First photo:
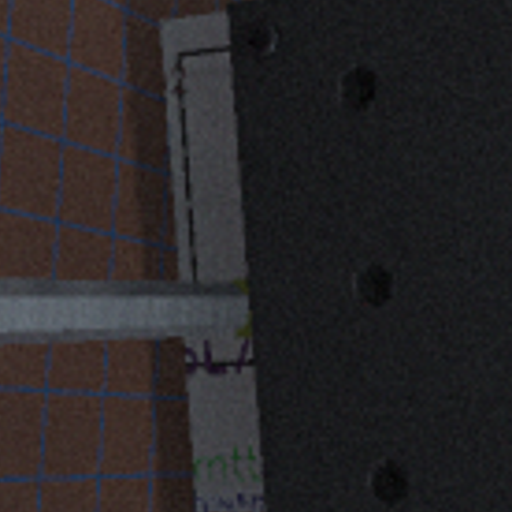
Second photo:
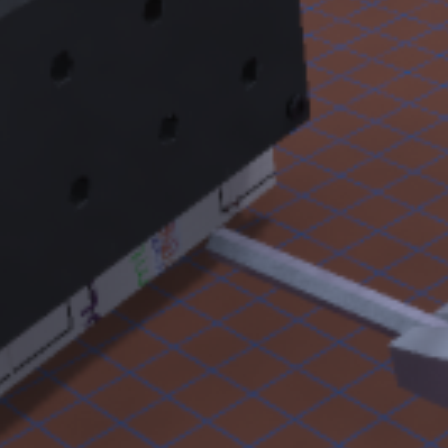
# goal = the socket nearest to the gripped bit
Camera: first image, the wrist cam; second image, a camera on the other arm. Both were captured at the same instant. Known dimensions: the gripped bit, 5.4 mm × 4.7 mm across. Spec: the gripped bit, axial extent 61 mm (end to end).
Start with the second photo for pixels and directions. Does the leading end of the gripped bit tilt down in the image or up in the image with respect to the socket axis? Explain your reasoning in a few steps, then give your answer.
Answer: Leading end at [215, 242]
30 mm back along its center line: [363, 306]
If it were straight, that would be at [374, 293]
The difference has a component of 15.2 px down in the image
At about 6.63 px/mm, that's 15.2 / 6.63 = 2.3 mm
Its tail end leans asin(2.3 / 30) = 4° that way, so its leading end points up in the image
Answer: Up

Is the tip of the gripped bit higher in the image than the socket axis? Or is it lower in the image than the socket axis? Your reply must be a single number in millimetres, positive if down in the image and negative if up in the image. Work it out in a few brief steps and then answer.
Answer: Leading end at [215, 242], socket at [80, 191]
Gap along the axis ≈ 28.7 mm
Pushed straight in, it lands at [81, 198]
Its miss has a component of 6.1 px down in the image
Scale that way ≈ 5.85 px/mm
Offset = 6.1 / 5.85 = 1.0 mm
Answer: 1.0

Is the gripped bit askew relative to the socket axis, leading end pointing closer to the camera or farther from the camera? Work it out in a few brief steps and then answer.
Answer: If it were straight, the gripped bit would be seen about 56° from end-on
It's seen about 53° from end-on
Its tail end leans 56 - 53 = 3° closer to the camera, so its leading end points farther from the camera
Answer: Farther

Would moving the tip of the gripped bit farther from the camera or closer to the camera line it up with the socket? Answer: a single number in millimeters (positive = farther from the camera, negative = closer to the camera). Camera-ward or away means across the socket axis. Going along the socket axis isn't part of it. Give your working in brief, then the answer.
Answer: The second photo: leading end at [215, 242], socket at [80, 191]
The first photo: leading end at [230, 308], socket at [372, 285]
Let g be the gap along the axis, d the offset away from the second photo's camera, and s the offset downward in the second photo
s ≈ 1.0 mm
In the second photo it looks 23.2 mm out along the axis: 0.79 g + 0.61 d = 23.2
In the first photo it looks -0.2 mm across the axis (down is positive): 0.72 d - 0.7 s = -0.2
Solving: g = 28.8 mm, d = 0.7 mm
Answer: -0.7

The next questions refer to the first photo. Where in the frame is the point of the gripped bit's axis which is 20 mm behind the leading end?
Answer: [96, 310]

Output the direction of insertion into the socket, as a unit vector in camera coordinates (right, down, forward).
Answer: [0.32, -0.01, 0.95]

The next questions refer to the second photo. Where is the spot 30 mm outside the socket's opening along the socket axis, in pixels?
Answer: [221, 237]

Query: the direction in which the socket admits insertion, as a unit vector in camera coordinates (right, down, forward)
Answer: [-0.72, -0.19, 0.67]

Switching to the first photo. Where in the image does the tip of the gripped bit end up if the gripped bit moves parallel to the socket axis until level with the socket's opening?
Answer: [363, 285]
